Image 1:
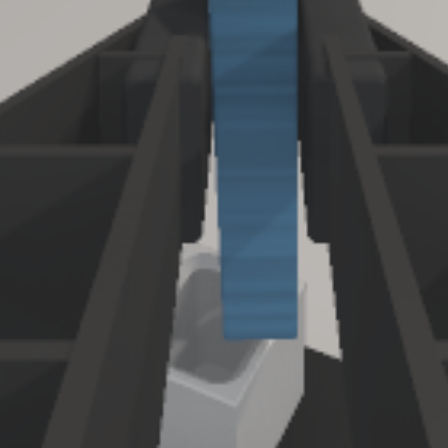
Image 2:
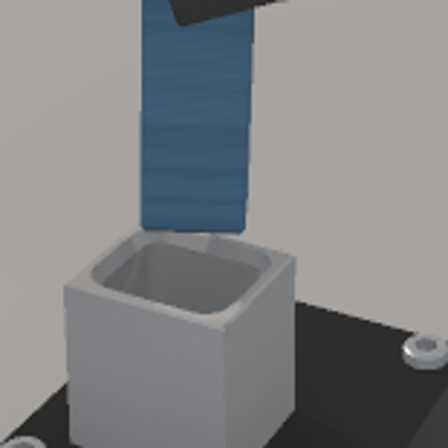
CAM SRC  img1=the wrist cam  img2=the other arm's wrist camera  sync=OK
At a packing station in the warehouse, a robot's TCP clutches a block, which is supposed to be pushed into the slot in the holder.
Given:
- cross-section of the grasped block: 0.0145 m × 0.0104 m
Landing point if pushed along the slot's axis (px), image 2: (195,240)
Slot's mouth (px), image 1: (210,314)
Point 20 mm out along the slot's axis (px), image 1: (208,211)
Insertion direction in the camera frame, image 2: [-0.01, 0.95, 0.30]
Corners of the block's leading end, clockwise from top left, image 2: (152,199), (242,203), (239,235), (145,231)
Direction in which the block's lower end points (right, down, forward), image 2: [-0.05, 0.95, 0.31]
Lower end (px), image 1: (260,302)
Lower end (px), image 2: (194,217)
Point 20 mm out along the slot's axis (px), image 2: (179,133)
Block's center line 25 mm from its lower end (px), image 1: (257,173)
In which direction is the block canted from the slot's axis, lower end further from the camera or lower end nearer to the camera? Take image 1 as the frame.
Further
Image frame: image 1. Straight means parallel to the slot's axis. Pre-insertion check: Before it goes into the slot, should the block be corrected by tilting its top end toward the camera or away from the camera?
Its top end should be tilted 2° away from the camera.
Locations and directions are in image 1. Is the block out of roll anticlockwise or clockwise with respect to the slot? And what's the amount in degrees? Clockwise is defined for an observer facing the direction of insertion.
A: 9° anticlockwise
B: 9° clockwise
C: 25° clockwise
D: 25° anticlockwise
D
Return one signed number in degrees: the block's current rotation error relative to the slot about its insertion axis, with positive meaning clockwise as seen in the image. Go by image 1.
-25
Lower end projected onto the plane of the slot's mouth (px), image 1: (260,320)
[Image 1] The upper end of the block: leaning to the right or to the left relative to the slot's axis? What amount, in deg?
Left, 1°
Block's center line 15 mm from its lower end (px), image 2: (197,119)
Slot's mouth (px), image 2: (181,267)
